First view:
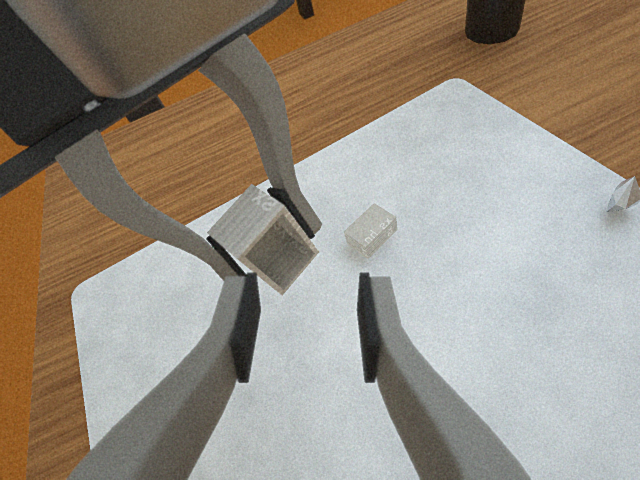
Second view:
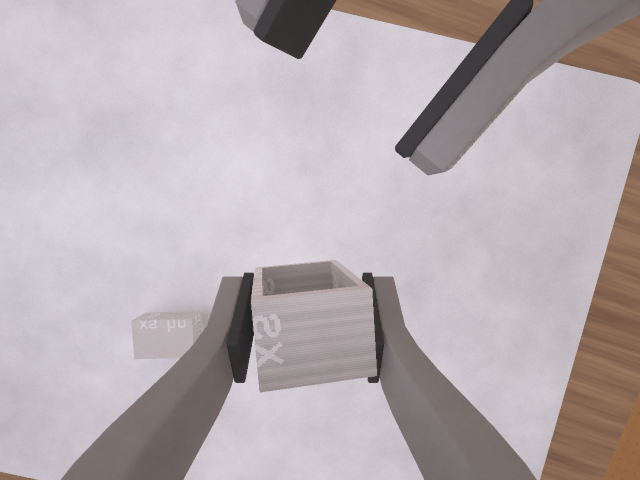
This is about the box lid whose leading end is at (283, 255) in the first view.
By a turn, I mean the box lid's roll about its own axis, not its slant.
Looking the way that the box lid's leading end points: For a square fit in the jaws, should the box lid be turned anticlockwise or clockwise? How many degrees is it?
Anticlockwise, 9°
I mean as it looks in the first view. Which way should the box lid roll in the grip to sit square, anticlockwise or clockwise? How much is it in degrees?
Clockwise, 9°
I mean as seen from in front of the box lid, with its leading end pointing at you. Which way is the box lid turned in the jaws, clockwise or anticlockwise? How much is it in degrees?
Anticlockwise, 9°
